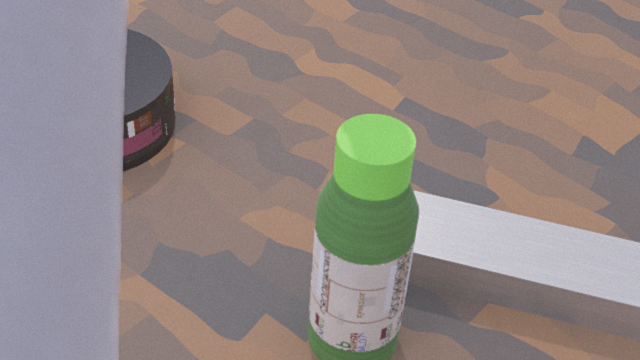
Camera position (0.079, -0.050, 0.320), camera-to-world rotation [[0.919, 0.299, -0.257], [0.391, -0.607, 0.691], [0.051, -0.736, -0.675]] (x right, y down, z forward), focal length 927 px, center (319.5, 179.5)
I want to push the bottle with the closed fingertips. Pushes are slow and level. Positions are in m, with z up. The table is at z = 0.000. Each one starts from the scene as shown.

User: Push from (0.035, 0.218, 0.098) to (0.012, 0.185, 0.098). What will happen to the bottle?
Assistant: It starts to tip over.

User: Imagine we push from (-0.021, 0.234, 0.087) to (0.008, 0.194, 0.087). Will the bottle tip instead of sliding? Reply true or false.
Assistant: true
